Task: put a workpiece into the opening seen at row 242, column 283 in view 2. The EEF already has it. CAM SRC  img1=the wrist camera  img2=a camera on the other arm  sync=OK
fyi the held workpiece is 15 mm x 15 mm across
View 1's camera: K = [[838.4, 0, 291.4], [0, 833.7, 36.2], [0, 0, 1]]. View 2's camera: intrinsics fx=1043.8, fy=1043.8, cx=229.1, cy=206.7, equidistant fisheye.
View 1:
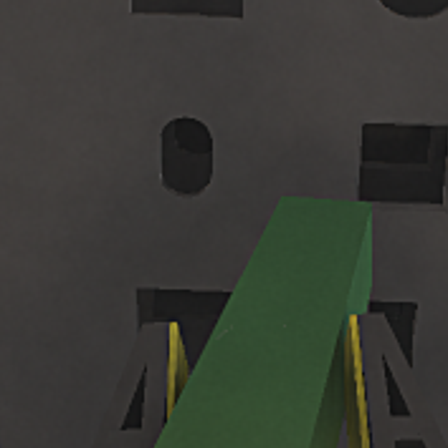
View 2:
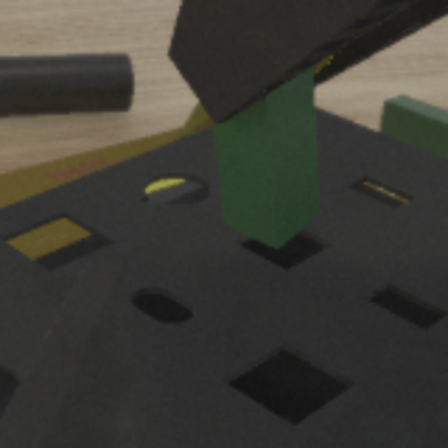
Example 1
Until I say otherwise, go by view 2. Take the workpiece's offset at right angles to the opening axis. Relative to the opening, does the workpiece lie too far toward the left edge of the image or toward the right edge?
It lies too far toward the left edge.
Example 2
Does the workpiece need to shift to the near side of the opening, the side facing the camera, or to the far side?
far
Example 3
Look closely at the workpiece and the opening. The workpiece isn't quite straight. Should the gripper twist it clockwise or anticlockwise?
clockwise
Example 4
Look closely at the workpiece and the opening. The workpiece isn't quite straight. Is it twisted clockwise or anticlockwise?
anticlockwise
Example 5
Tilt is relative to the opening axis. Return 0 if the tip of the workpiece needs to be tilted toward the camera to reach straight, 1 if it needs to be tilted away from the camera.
0
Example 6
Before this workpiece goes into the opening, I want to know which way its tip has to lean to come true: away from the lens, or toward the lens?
Toward the lens
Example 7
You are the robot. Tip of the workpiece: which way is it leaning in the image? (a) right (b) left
a
